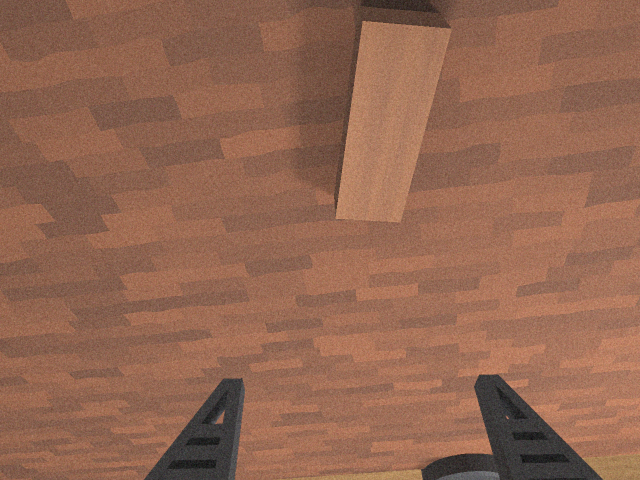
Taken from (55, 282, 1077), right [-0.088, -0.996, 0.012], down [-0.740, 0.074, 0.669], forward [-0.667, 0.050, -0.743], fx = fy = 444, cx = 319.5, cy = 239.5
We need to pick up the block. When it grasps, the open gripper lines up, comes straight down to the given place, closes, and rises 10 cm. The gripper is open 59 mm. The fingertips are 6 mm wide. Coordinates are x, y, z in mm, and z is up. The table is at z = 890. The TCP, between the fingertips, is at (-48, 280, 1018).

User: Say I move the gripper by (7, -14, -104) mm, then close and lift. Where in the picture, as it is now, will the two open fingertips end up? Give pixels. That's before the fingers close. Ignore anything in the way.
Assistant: (303, 146) and (445, 144)

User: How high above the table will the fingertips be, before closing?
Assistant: 24 mm

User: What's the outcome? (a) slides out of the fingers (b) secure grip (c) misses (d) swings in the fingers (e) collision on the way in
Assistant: c
